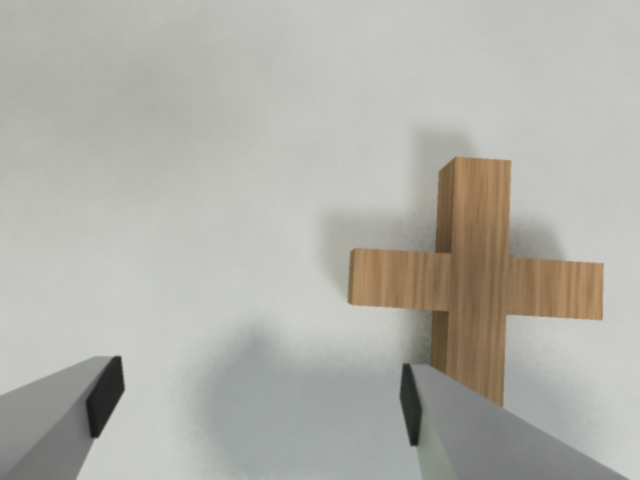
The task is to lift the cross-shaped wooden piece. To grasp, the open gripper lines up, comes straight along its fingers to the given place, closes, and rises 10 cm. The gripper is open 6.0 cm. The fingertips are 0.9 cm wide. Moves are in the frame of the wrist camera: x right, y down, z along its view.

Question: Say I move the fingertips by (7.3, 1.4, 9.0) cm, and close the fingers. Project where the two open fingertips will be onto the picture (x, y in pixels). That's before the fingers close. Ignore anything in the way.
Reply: (398, 350) and (554, 355)

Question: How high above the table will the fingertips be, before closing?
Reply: 1.2 cm

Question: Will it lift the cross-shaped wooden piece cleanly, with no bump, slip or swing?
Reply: Yes

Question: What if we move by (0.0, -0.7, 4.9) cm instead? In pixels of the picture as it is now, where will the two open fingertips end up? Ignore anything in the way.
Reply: (182, 311) and (376, 316)
